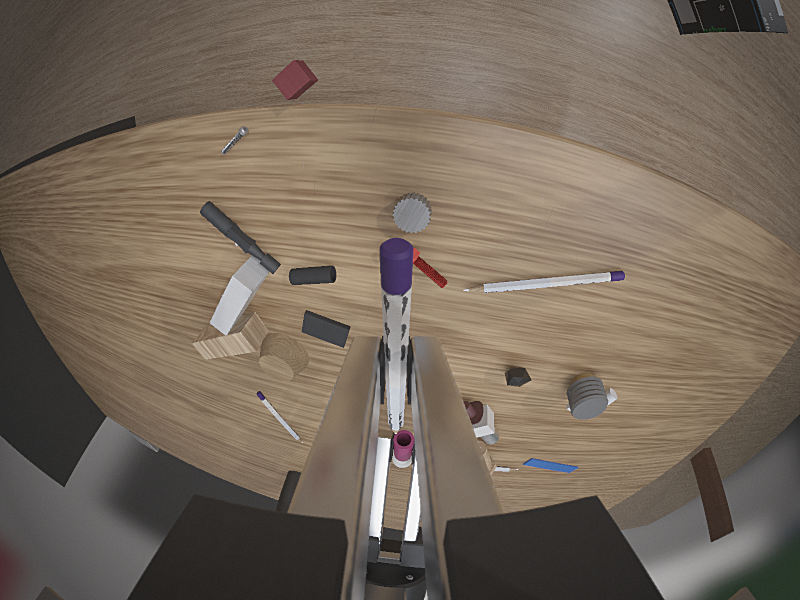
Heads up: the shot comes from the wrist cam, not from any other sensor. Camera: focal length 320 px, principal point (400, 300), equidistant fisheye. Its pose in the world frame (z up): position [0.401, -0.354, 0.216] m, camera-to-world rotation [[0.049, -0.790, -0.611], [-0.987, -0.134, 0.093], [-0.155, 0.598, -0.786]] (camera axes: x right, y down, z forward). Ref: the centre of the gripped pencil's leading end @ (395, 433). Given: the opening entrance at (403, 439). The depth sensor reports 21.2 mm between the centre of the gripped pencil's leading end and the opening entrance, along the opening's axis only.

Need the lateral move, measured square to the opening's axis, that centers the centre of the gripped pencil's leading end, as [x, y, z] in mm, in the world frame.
[0.7, -4.9, -3.3]
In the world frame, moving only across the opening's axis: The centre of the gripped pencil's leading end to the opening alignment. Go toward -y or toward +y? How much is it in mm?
-y, 4.9 mm
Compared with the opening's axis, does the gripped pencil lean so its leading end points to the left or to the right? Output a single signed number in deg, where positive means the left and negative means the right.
0.0
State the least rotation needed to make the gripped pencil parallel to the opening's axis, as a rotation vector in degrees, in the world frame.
[0, 0, 0]
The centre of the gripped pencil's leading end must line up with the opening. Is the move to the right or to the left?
Right
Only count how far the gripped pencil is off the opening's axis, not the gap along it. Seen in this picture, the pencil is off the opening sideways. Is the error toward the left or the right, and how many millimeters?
Toward the left, 5.3 mm
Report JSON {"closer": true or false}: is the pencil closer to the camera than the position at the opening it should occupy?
{"closer": true}
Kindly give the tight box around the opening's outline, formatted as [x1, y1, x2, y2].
[396, 432, 411, 446]
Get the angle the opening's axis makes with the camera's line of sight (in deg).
16.7 degrees
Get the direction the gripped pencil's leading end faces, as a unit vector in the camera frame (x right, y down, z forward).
[-0.01, 0.66, 0.75]
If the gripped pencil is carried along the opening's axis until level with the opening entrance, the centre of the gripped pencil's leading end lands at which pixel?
(395, 443)
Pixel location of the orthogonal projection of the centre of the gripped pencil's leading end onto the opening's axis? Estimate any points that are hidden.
(404, 429)
